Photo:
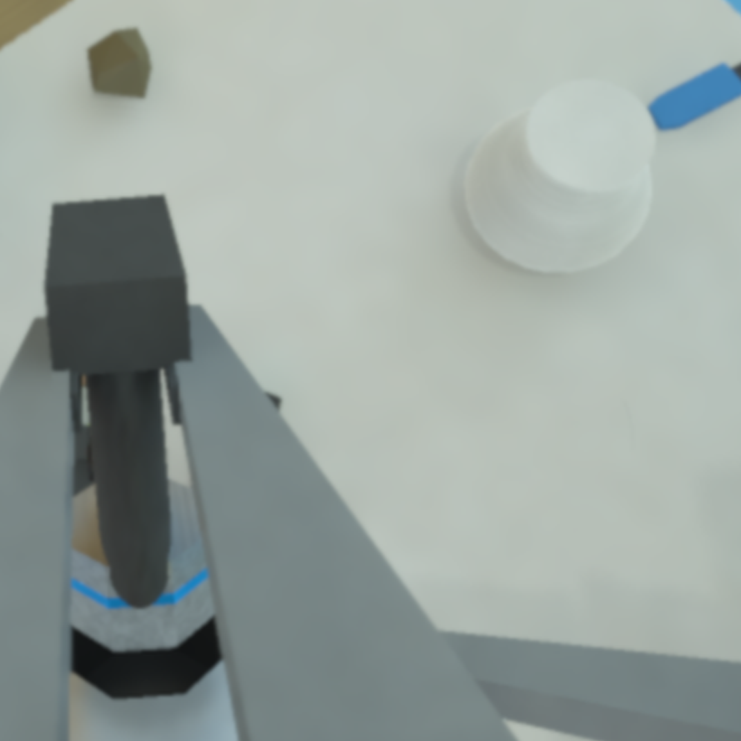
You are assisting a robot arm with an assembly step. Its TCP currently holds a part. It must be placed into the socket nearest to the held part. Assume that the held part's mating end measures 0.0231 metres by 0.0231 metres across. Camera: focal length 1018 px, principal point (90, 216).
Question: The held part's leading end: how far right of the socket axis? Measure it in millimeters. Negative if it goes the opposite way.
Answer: 0
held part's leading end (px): (141, 601)
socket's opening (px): (144, 637)
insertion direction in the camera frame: [0.08, 0.95, 0.30]
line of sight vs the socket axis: 50°
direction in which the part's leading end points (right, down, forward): [0.08, 0.95, 0.30]
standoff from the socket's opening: 7 mm
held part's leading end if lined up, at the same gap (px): (141, 601)
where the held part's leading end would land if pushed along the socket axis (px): (144, 637)
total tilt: 0°
